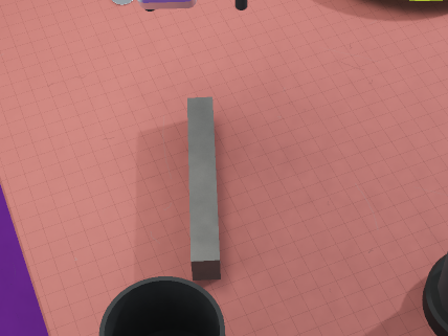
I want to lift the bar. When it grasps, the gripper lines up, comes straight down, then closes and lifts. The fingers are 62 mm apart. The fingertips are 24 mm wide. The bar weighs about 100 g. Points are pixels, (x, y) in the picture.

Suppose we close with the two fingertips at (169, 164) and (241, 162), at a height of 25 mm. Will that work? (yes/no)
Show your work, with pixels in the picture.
Way in: clear.
The fingers overlap it by 4 mm from their tips.
Width at the pads: 22 mm
Once gripped, the pads press on it head-on.
Weight: about 100 g
Center of mass: (203, 183), 14 mm horizontally from the middle of where it's gripped
The pads can hold that.
Answer: yes
